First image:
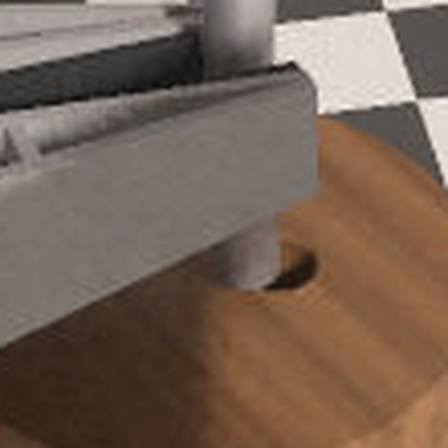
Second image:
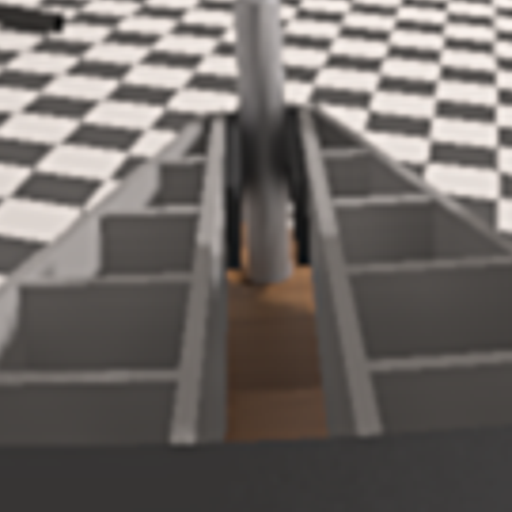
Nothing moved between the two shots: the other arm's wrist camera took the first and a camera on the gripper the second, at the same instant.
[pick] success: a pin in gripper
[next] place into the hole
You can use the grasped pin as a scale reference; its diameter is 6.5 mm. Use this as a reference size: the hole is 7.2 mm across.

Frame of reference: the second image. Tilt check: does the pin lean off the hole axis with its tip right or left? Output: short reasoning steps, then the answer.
Tip at [269, 278]
30 mm back along its center line: [260, 79]
If it were straight, that would be at [283, 81]
The difference has a component of 23.7 px left
At about 7.24 px/mm, that's 23.7 / 7.24 = 3.3 mm
Its upper end leans asin(3.3 / 30) = 6° that way, so its tip points right
So: right

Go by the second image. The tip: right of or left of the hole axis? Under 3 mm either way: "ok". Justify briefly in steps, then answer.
Tip at [269, 278], hole at [253, 274]
Gap along the axis ≈ 1.5 mm
Pushed straight in, it lands at [268, 287]
Its miss has a component of 15.6 px right
Scale that way ≈ 6.75 px/mm
Offset = 15.6 / 6.75 = 2.3 mm
So: ok

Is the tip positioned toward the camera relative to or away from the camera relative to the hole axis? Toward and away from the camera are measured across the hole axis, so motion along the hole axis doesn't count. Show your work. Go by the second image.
The second image: tip at [269, 278], hole at [253, 274]
The first image: tip at [246, 275], hole at [277, 262]
Let g be the gap along the axis, d the offset away from the second image's camera, and s the offset to the right in the second image
s ≈ 2.3 mm
In the second image it looks -0.4 mm out along the axis: 0.9 g + 0.44 d = -0.4
In the first image it looks -3.0 mm across the axis (right is positive): 0.95 d + 0.3 s = -3.0
Solving: g = 1.5 mm, d = -3.9 mm
So: toward
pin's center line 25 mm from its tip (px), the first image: [238, 47]
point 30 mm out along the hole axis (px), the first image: [272, 10]
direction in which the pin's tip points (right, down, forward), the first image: [0.02, 0.88, 0.48]
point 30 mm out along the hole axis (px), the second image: [267, 82]
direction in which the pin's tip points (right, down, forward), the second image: [0.05, 0.97, 0.25]
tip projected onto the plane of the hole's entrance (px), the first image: [246, 287]
